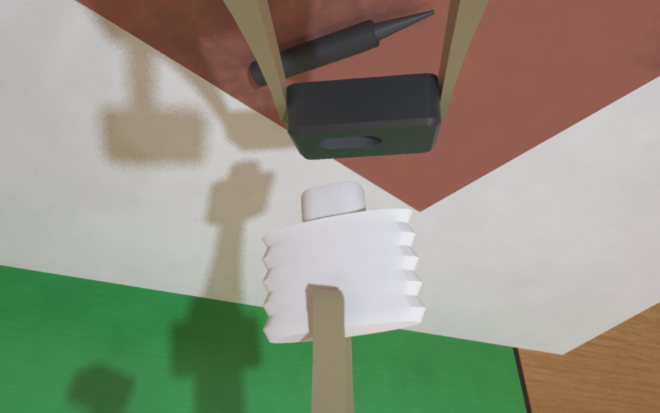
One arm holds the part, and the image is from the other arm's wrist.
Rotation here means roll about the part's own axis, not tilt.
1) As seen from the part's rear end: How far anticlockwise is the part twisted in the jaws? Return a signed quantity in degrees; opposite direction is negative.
+11.0
